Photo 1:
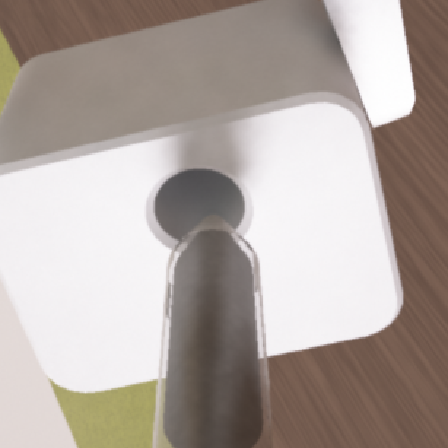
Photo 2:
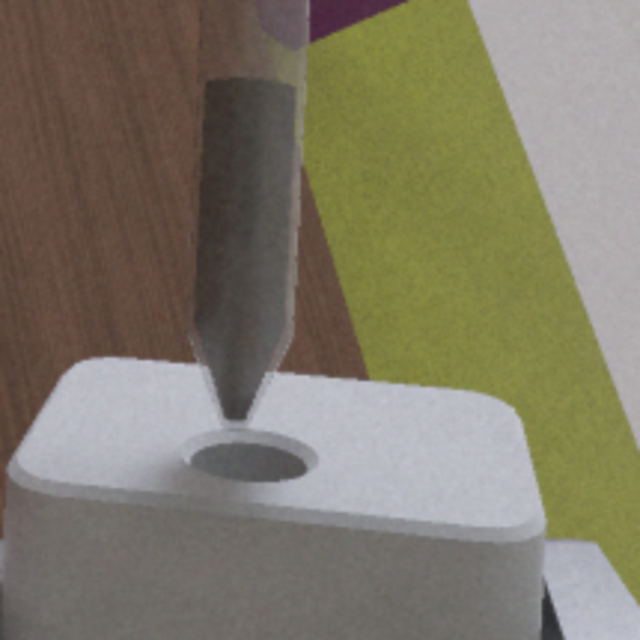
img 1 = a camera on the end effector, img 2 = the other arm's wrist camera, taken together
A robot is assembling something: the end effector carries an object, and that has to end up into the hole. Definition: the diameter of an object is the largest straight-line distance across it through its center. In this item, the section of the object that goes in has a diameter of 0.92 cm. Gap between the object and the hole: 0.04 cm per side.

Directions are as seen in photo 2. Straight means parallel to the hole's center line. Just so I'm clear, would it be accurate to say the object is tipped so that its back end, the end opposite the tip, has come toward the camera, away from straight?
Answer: Yes
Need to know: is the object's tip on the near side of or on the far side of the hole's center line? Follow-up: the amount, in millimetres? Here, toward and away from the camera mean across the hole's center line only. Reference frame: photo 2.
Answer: Far side, 1 mm
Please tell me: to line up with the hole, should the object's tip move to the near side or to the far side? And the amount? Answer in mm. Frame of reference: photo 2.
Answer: Near side, 1 mm
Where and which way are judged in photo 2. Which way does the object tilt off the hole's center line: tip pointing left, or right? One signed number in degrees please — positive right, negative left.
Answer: 0
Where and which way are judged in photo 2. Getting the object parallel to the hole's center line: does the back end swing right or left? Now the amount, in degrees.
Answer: 0°
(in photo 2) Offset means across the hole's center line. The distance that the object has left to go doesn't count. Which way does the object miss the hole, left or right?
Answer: left
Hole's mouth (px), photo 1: (199, 212)
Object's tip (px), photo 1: (213, 223)
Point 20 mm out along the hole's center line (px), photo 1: (199, 337)
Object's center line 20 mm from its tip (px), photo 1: (213, 347)
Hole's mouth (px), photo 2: (249, 454)
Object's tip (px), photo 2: (234, 426)
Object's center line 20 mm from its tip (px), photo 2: (245, 194)
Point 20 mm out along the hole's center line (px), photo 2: (260, 219)
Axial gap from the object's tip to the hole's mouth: 2 mm
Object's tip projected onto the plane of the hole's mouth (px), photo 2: (233, 450)
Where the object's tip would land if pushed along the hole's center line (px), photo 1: (213, 212)
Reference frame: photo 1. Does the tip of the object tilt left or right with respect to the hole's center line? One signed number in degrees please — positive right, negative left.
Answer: +1
